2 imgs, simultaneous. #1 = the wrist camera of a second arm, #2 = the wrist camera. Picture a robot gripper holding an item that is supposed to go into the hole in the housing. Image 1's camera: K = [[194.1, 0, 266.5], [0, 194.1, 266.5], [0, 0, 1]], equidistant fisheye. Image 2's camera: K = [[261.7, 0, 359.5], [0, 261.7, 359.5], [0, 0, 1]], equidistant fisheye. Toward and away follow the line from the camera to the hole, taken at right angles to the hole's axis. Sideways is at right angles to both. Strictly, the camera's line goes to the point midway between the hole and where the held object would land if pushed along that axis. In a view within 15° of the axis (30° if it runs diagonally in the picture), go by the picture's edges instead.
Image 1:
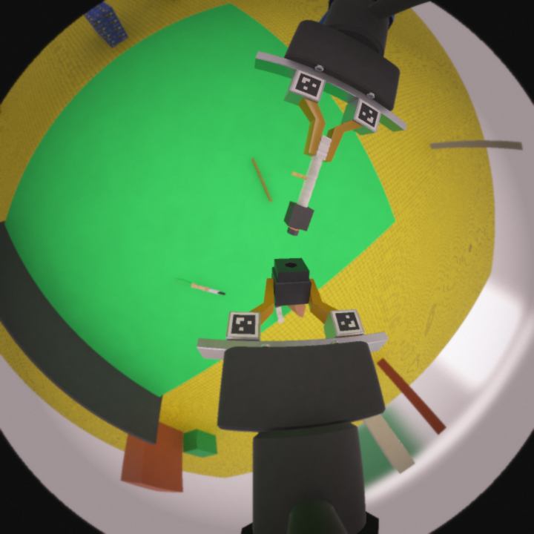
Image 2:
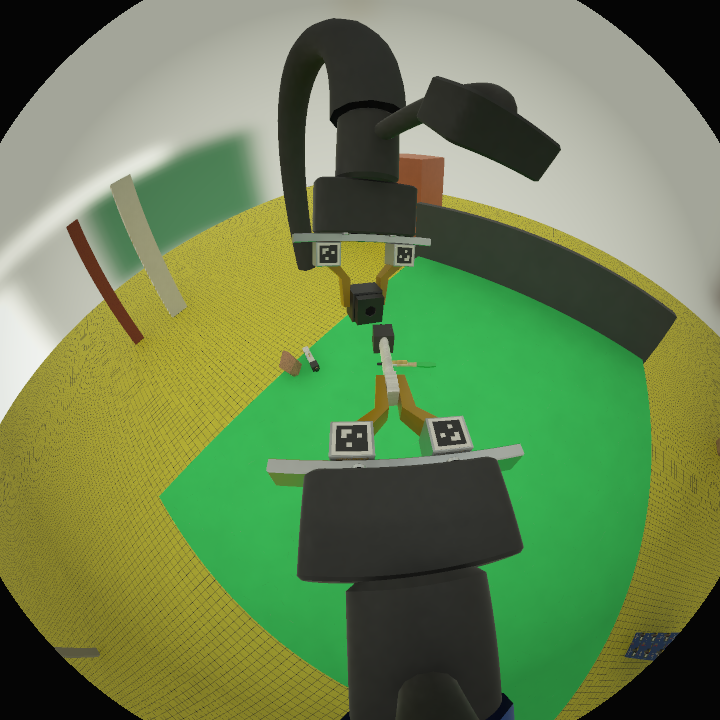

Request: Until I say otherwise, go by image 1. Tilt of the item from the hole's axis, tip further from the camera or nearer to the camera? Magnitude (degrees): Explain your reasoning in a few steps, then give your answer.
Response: If it were straight, the item would be seen about 74° from end-on
It's seen about 77° from end-on
Its tail end leans 77 - 74 = 3° further from the camera, so its tip points nearer to the camera
=> nearer, 3°
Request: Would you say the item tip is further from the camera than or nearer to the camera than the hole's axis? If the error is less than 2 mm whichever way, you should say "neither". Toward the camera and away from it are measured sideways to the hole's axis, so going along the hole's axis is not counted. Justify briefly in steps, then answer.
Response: Image 1: tip at [292, 233], hole at [290, 264]
Image 2: tip at [380, 328], hole at [370, 311]
Let g be the gap along the axis, d the offset away from image 1's camera, and s the offset to the right in image 1
s ≈ -0.2 mm
In image 1 it looks 18.6 mm out along the axis: 0.91 g + 0.42 d = 18.6
In image 2 it looks -0.8 mm across the axis (right is positive): -0.71 d - 0.7 s = -0.8
Solving: g = 19.8 mm, d = 1.3 mm
=> neither
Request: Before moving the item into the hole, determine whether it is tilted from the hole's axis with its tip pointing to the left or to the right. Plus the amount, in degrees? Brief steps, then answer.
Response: Tip at [292, 233]
50 mm back along its center line: [318, 155]
If it were straight, that would be at [293, 149]
The difference has a component of 24.9 px to the right
At about 1.77 px/mm, that's 24.9 / 1.77 = 14.1 mm
Its tail end leans asin(14.1 / 50) = 16° that way, so its tip points to the left
=> left, 16°
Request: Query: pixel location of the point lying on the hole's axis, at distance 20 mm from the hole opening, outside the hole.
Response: [292, 234]
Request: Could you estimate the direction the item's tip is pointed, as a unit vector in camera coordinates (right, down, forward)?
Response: [-0.28, 0.87, 0.41]
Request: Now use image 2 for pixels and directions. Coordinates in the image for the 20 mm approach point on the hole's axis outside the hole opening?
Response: [381, 326]
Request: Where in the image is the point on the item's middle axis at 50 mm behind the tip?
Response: [390, 382]
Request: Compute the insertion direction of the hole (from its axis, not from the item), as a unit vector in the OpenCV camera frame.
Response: [-0.31, -0.63, 0.71]
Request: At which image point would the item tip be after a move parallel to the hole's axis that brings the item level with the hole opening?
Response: [370, 313]
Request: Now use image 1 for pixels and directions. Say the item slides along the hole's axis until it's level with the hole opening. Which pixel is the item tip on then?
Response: [290, 263]
